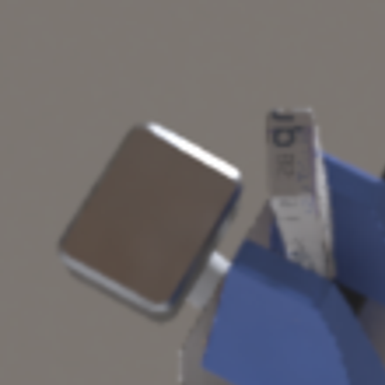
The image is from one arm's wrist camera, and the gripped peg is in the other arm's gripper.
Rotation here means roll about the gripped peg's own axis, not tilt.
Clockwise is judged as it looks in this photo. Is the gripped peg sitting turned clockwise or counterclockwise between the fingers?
Counterclockwise
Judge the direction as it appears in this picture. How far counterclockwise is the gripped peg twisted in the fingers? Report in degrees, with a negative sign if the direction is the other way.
+31
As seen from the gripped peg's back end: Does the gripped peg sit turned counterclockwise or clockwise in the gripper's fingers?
Clockwise
